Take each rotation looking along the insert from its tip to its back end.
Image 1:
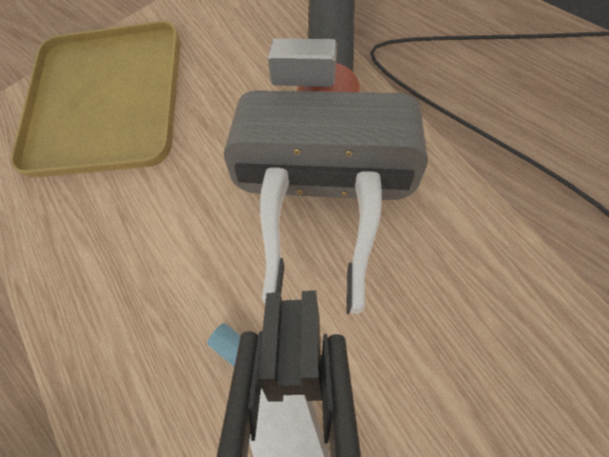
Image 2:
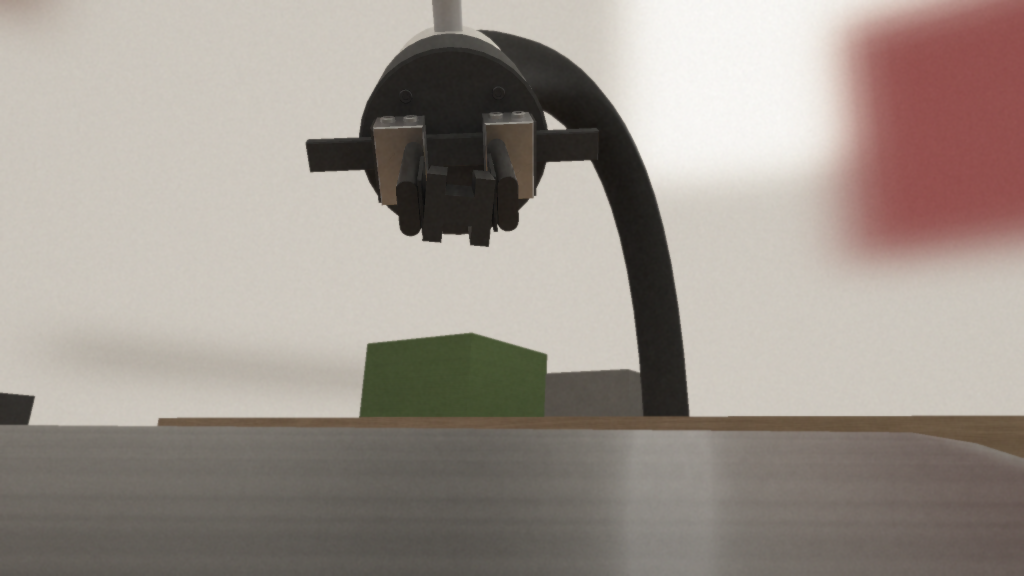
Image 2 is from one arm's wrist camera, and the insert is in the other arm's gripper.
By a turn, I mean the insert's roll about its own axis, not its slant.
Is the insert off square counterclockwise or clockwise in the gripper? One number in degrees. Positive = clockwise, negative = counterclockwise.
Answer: +8
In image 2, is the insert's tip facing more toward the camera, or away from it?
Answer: toward
